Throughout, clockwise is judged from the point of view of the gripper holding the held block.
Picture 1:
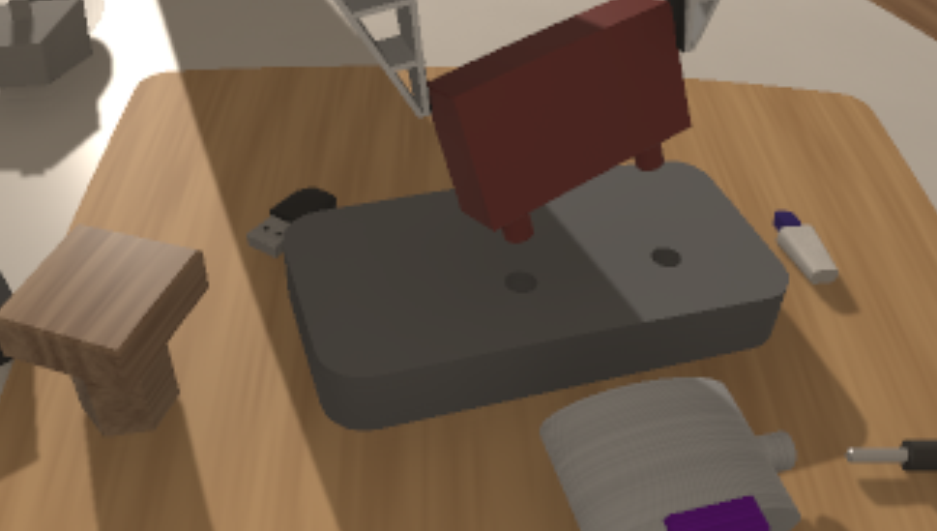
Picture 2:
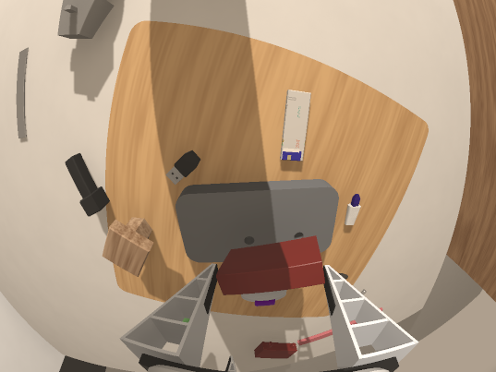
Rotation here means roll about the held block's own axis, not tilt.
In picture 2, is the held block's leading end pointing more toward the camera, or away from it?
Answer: away
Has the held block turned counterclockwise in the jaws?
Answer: yes
